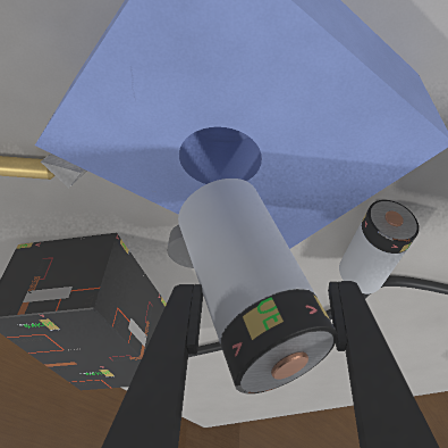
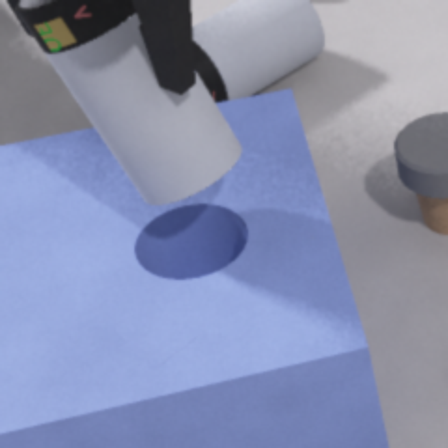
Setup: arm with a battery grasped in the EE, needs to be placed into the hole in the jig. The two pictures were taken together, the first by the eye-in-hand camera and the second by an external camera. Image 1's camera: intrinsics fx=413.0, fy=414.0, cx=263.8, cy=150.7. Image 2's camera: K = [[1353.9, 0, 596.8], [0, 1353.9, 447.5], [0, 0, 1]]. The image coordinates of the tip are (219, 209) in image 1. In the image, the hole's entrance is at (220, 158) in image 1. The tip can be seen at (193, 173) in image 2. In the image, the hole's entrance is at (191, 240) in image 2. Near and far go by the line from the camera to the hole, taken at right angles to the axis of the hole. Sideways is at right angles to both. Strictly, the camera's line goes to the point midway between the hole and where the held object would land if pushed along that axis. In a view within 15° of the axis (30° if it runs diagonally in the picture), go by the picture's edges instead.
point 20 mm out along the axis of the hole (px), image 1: (215, 206)
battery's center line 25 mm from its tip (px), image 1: (248, 274)
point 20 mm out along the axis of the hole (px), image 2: (170, 176)
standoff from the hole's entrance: 15.9 mm
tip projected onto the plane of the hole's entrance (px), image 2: (209, 224)
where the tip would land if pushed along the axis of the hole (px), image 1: (222, 172)
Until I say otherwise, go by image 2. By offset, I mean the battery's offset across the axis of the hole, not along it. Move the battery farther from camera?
No
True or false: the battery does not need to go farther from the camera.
True
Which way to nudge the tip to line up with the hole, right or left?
left
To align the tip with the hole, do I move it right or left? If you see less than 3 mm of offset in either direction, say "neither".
left
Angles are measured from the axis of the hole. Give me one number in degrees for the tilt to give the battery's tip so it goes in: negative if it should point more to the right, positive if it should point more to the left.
+15°
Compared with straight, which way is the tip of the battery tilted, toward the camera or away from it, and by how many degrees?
Toward the camera, 18°
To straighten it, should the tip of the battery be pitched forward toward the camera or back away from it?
The tip should be pitched back away from the camera.
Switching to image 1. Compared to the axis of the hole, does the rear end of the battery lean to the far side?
no
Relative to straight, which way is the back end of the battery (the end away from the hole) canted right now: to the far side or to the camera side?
Camera side
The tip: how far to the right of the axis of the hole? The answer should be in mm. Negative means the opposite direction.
+1.1
